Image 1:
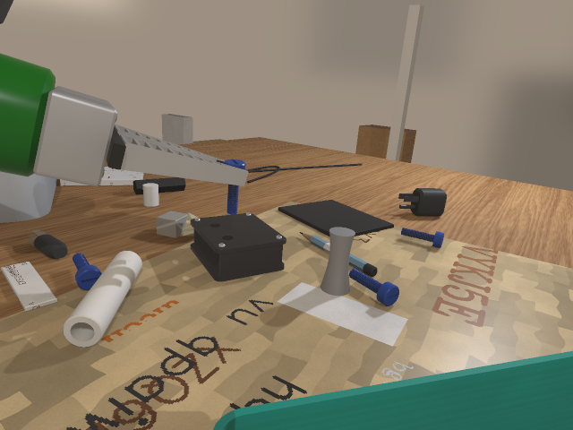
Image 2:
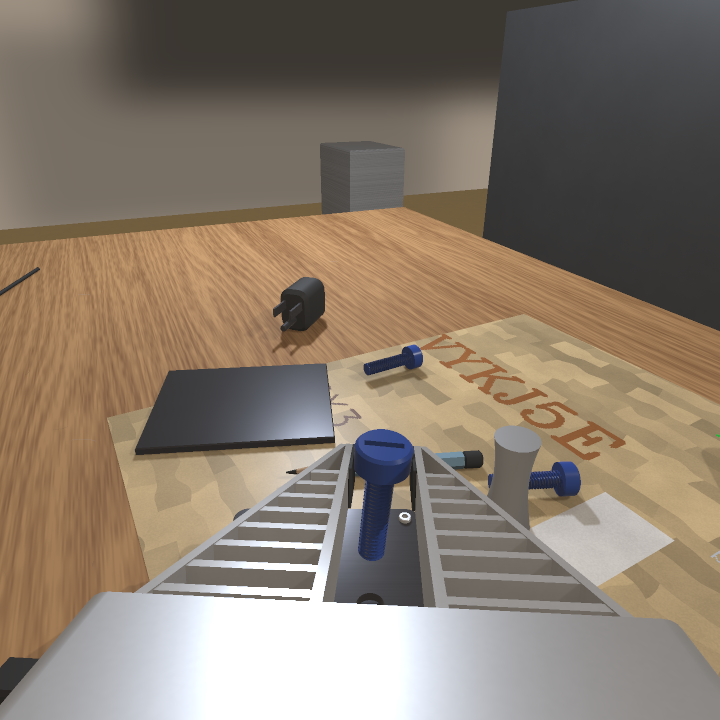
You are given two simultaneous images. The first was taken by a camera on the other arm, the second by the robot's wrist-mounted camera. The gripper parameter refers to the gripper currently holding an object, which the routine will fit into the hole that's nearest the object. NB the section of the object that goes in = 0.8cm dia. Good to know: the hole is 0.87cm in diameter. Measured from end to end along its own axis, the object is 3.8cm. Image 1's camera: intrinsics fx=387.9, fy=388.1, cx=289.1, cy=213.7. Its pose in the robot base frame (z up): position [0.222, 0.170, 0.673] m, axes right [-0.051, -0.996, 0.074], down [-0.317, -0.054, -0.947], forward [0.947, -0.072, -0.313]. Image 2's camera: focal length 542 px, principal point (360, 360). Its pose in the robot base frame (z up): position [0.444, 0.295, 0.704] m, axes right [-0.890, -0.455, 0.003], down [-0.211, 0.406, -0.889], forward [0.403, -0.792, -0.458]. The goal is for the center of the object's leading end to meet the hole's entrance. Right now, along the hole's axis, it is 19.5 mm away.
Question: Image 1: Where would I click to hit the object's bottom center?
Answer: (232, 212)

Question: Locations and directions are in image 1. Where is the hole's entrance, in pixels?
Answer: (227, 237)

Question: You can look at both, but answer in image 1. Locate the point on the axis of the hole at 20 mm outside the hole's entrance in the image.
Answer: (228, 212)

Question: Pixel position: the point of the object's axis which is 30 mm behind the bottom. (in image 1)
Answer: (234, 173)

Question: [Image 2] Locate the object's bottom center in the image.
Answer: (371, 551)

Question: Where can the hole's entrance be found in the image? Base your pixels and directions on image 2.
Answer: (370, 604)

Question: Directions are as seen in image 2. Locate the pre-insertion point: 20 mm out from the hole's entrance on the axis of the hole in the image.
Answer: (371, 557)

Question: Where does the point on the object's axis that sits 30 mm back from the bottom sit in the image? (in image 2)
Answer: (381, 469)

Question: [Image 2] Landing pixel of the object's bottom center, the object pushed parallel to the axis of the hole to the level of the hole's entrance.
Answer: (370, 597)

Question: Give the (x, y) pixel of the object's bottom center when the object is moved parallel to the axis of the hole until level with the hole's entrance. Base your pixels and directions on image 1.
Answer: (231, 237)

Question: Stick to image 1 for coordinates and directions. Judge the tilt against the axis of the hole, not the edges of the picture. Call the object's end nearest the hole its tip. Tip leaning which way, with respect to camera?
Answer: Away from the camera.

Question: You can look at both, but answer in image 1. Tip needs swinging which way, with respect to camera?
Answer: Toward the camera.

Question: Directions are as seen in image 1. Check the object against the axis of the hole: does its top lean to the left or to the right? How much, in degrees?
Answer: Right, 1°
